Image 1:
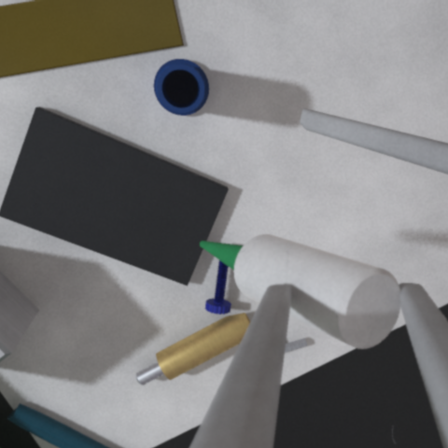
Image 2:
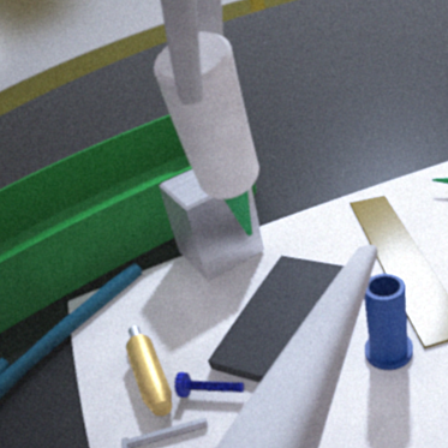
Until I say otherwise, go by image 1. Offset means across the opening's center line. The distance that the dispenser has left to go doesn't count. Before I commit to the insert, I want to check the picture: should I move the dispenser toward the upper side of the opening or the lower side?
Move it toward the upper side in the picture.
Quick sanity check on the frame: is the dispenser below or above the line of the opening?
Below
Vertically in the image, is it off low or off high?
Low
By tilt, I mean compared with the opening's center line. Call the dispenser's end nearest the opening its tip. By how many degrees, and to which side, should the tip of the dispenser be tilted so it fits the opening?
26° to the right
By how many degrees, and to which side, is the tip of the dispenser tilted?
26° to the left
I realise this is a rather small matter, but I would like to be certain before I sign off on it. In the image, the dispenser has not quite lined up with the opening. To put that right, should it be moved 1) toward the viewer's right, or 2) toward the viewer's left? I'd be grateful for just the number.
2
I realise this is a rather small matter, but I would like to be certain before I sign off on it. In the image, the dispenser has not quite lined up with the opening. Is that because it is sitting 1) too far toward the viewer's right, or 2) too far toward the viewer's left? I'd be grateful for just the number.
1
